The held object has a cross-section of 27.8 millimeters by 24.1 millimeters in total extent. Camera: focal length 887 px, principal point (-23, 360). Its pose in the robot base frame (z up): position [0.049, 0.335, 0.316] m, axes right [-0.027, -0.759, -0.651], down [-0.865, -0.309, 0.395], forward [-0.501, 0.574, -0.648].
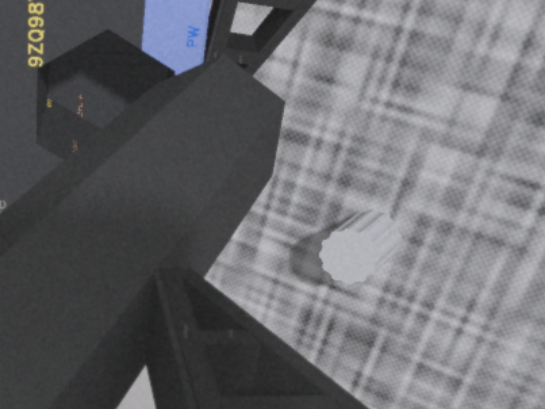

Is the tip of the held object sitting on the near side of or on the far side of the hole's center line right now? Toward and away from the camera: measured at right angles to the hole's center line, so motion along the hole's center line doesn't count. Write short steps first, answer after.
Tip at (213, 129), hole at (103, 108)
Gap along the axis ≈ 7.4 mm
Pushed straight in, it lands at (211, 116)
Its miss has a component of 17.7 px to the far side
Scale that way ≈ 5.01 px/mm
Offset = 17.7 / 5.01 = 3.5 mm
Answer: far side

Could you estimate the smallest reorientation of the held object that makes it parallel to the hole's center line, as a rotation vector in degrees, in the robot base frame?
[20, -2, 1]

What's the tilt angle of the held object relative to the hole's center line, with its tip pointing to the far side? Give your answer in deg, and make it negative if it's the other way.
3

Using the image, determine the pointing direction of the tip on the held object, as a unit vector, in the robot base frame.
[0.06, 0.21, -0.98]

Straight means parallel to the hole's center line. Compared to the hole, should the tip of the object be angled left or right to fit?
Left.

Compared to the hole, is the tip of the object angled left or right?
Right.

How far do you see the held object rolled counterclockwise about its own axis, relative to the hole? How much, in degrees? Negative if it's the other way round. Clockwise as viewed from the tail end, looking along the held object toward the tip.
0
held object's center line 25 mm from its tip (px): (171, 176)
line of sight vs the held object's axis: 23°
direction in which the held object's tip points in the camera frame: [0.47, -0.50, 0.72]
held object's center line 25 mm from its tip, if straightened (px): (223, 183)
